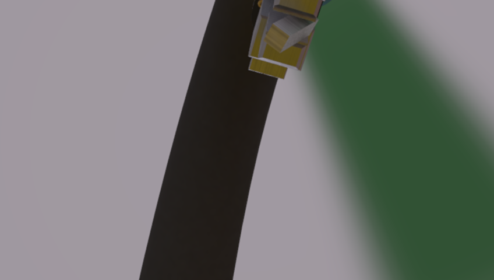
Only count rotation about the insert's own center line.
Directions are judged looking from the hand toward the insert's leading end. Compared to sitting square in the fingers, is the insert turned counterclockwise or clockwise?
counterclockwise

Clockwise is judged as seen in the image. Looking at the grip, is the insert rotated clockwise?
yes

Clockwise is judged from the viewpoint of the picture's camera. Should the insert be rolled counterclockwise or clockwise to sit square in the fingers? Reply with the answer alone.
counterclockwise

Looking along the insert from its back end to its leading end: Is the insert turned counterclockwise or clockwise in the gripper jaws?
counterclockwise
